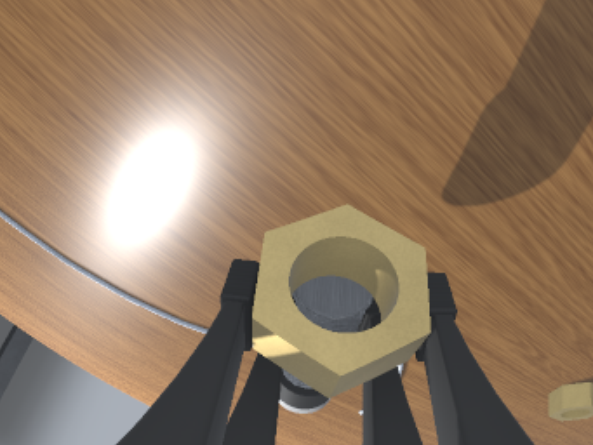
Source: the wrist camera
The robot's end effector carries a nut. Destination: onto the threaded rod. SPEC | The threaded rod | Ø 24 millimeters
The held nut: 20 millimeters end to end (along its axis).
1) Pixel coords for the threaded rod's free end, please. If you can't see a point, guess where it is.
(334, 278)

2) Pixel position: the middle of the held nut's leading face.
(333, 317)

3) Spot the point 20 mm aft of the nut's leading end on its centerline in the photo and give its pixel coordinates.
(344, 283)

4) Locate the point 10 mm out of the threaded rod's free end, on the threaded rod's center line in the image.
(339, 261)

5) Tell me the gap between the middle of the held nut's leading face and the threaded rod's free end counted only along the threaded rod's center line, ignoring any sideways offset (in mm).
2 mm

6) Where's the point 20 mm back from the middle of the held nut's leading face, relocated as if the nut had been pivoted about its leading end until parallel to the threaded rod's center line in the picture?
(344, 285)

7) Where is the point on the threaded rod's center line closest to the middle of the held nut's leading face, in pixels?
(335, 275)

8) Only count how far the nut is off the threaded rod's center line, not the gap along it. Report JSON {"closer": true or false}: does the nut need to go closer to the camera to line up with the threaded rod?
{"closer": false}

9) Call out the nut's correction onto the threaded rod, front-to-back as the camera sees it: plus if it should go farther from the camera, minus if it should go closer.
+12 mm

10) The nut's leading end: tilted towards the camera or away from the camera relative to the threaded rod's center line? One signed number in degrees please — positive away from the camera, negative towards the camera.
-1.2

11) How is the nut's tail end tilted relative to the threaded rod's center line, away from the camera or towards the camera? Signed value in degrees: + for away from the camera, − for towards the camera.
1.2
